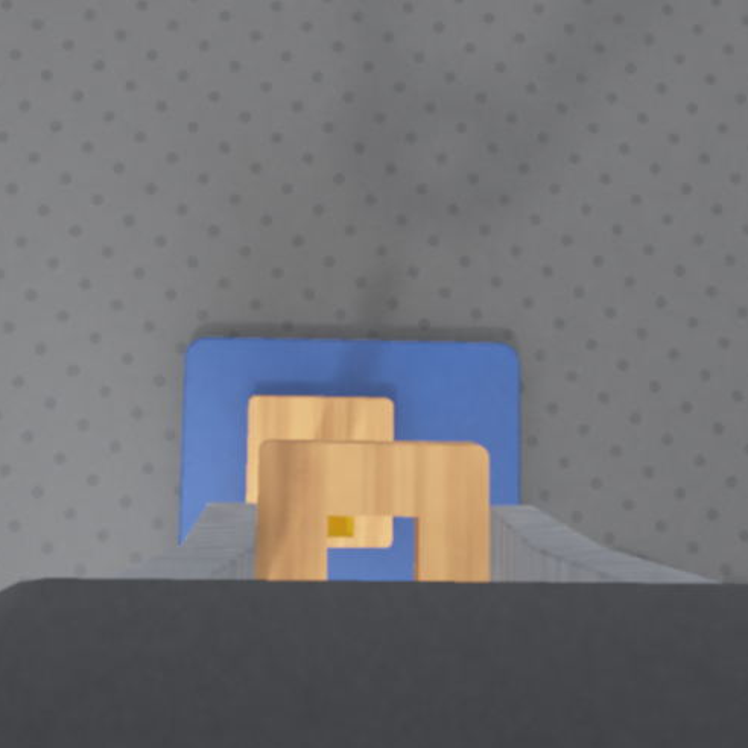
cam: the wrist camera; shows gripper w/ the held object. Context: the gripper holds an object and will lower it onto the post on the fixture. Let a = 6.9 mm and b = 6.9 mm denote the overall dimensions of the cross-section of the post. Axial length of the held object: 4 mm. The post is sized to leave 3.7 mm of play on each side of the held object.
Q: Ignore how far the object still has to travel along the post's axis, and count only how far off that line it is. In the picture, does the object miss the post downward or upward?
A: It misses upward in the picture.
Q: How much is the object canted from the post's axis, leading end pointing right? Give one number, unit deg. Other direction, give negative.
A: 0
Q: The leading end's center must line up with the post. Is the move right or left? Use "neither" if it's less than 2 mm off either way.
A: left
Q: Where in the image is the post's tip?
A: (337, 521)
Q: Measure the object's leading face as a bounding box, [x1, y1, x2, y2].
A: [252, 438, 481, 674]
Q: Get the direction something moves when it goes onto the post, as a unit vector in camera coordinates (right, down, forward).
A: [-0.04, 0.09, 1.00]
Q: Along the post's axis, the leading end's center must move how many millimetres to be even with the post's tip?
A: Can't tell exactly from nearly end-on: about 14 to 32 mm. A look from the side would help.
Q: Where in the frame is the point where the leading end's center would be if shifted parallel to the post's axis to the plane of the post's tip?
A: (351, 513)
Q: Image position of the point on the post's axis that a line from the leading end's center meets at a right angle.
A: (352, 564)
